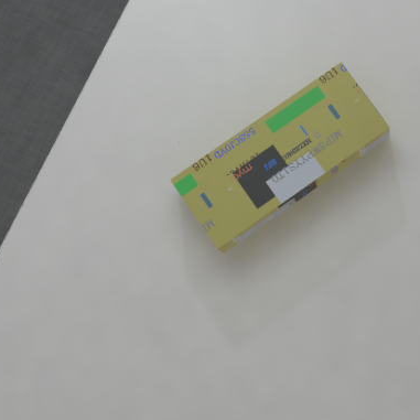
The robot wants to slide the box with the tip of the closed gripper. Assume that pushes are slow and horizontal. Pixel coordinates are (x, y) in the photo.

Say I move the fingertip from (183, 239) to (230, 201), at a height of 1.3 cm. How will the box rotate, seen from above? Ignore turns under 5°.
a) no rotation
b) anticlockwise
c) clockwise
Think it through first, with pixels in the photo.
In the photo, it goes mostly right.
The center of mass is at (282, 157).
The push's line passes through the center of mass.
Pushing right, through the center of mass, slides it with almost no turn.
Answer: a
